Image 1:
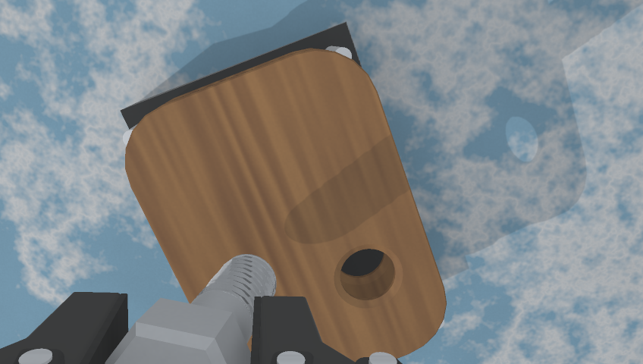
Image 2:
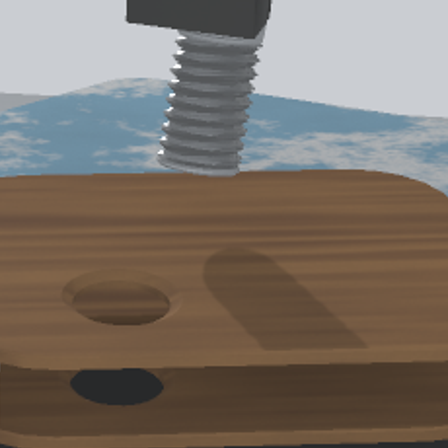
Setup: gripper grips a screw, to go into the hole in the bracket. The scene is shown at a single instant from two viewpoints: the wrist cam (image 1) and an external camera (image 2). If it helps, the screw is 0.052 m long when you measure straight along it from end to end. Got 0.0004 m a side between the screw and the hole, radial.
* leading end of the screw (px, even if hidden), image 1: [249, 280]
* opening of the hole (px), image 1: [368, 276]
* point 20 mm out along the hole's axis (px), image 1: [382, 310]
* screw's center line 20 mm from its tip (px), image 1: [225, 314]
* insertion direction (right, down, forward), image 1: [-0.09, -0.25, 0.96]
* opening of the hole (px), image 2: [122, 296]
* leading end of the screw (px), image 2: [197, 167]
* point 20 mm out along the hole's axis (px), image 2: [128, 188]
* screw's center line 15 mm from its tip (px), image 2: [211, 84]
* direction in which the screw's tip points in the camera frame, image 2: [-0.12, 0.92, 0.38]
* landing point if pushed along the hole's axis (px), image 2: [193, 217]
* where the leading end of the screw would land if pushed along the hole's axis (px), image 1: [250, 264]
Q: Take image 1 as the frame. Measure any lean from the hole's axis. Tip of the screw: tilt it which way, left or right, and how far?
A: 13° to the left
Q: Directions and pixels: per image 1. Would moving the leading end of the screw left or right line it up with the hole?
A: right
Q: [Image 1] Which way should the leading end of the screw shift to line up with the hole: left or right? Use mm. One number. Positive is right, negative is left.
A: 33.5
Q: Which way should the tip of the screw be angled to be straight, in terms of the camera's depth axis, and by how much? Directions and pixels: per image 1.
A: Toward the camera, 5°
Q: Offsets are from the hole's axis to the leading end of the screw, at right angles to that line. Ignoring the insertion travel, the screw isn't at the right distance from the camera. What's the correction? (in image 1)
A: Move it farther from the camera.
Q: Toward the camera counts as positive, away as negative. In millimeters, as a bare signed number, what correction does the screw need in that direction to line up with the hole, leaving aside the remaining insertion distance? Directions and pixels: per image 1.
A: -10.7
